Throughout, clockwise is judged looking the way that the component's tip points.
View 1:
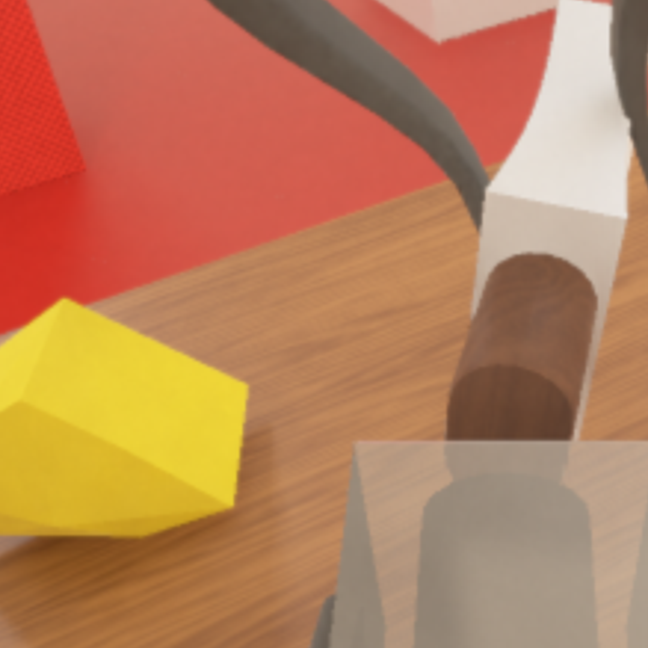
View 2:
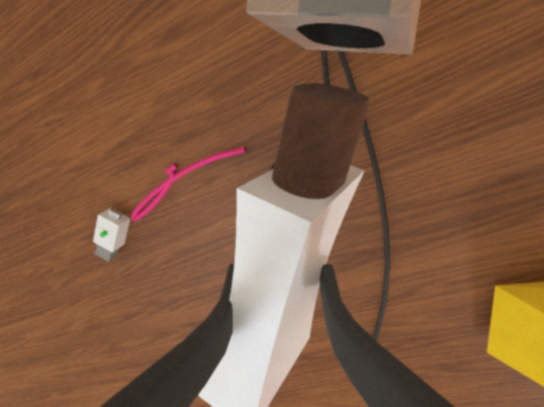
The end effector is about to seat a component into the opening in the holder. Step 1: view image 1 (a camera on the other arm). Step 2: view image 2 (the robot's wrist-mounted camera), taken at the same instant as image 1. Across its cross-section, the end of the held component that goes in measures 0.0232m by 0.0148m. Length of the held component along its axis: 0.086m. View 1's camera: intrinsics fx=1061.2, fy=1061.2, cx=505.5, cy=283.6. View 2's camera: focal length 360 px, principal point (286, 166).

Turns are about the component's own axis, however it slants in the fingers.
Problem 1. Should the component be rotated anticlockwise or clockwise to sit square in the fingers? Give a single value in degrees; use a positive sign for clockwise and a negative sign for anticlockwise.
28.0
